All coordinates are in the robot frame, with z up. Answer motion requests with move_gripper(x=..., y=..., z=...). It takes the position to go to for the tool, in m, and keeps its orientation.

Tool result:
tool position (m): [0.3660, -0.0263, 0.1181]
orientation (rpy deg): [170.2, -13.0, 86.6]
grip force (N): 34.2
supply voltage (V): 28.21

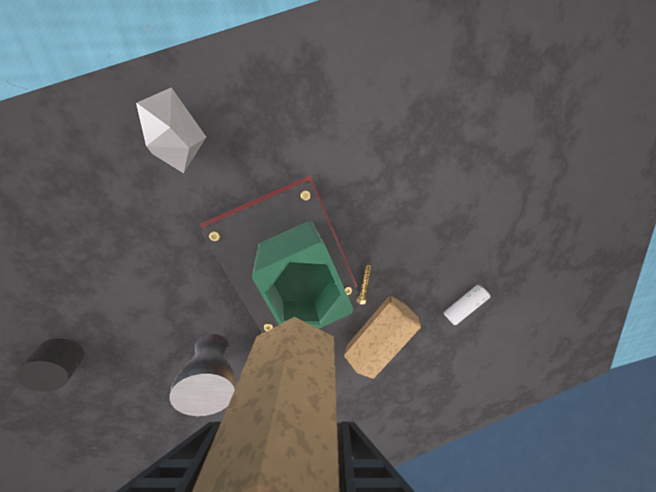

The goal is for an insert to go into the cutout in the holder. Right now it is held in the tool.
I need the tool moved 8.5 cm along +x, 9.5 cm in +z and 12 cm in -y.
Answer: move_gripper(x=0.4510, y=-0.1463, z=0.2131)
